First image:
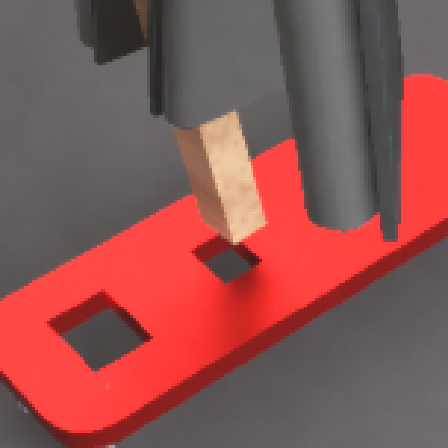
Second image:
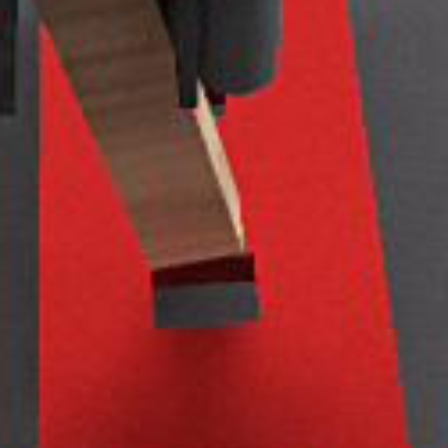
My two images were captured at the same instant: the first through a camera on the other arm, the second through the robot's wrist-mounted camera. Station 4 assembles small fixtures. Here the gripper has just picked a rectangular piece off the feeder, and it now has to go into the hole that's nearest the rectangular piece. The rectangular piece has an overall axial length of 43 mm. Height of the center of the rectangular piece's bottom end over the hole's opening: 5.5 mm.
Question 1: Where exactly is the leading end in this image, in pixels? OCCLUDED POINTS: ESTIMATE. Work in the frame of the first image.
(234, 222)

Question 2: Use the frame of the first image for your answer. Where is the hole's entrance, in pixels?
(226, 256)

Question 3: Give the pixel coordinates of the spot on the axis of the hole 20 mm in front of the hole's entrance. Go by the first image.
(210, 164)

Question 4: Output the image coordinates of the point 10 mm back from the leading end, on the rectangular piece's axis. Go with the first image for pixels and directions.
(219, 172)

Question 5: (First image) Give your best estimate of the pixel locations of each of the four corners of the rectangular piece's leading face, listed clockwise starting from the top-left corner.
(202, 222), (234, 202), (266, 223), (233, 244)

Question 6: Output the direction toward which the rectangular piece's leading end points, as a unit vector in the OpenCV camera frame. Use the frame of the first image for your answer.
[0.10, 0.70, 0.70]

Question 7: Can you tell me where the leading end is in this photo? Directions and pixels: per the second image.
(194, 232)

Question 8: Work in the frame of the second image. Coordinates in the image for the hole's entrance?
(203, 290)

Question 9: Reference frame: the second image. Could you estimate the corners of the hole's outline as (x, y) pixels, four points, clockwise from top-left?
(148, 261), (253, 253), (259, 321), (151, 329)

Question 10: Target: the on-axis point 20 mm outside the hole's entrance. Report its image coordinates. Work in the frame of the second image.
(191, 153)

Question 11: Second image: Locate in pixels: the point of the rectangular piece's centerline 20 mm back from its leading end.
(141, 94)

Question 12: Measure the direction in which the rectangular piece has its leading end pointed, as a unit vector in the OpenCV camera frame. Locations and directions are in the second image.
[0.25, 0.54, 0.81]

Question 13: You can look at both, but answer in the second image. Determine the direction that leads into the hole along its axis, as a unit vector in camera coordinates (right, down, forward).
[0.08, 0.57, 0.82]

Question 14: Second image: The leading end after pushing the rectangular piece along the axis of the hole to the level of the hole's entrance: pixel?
(197, 267)

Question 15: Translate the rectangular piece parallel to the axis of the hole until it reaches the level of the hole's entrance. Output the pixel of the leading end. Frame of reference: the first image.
(238, 246)

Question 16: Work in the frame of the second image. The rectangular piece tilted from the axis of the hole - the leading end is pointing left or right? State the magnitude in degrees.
right, 10 degrees

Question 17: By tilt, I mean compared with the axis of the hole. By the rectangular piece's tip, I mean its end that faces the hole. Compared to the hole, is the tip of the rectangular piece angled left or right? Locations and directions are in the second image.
Right.

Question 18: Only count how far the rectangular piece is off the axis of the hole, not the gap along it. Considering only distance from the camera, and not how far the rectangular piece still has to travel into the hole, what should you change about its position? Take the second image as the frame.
Move it closer to the camera

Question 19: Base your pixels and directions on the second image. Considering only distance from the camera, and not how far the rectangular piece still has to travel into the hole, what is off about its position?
It is too far from the camera

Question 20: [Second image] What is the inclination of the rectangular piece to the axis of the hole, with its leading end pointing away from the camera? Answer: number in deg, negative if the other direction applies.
1

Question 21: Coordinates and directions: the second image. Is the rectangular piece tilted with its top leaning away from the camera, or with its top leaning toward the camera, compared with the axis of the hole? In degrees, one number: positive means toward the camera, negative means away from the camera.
1
